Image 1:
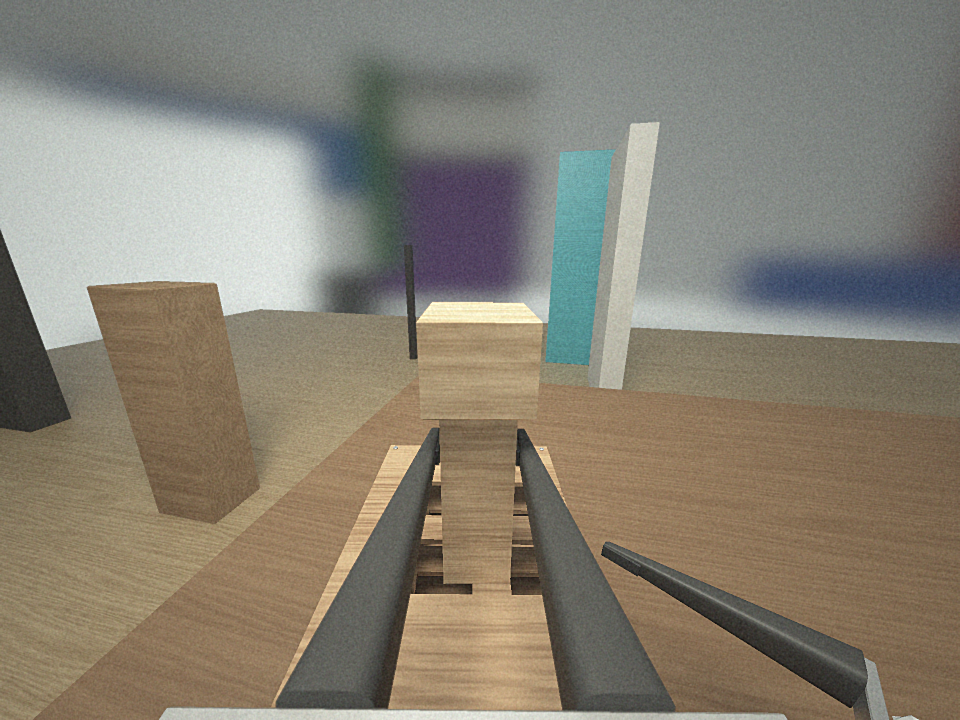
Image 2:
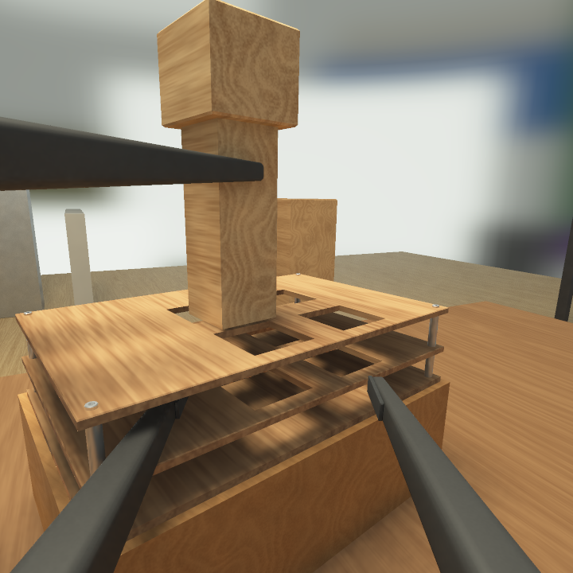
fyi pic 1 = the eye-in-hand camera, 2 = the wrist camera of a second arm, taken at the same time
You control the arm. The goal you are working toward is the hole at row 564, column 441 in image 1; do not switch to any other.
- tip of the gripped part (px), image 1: x=476, y=555
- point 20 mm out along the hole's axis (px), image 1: x=440, y=534
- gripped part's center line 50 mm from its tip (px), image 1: x=477, y=479
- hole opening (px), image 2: x=207, y=311
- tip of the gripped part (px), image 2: x=232, y=315
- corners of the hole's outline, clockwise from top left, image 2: x=166, y=309, x=217, y=300, x=248, y=312, x=193, y=323
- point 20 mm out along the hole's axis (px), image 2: x=206, y=276
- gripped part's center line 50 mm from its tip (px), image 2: x=230, y=222
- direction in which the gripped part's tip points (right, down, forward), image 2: [-0.01, 0.97, 0.24]
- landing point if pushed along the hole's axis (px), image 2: x=232, y=317
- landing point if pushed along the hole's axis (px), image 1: x=476, y=557
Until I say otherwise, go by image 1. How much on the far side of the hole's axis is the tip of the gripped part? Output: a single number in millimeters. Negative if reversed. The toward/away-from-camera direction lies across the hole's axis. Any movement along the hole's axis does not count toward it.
3.7
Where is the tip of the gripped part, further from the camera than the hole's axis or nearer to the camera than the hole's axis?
further
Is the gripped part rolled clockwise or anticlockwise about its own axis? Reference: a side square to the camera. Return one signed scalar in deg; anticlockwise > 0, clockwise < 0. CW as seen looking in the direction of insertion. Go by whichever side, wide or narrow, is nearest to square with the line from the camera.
1
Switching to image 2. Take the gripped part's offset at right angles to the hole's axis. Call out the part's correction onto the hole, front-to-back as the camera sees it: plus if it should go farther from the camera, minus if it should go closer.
+13.9 mm
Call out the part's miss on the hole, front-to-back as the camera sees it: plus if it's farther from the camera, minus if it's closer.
-13.9 mm
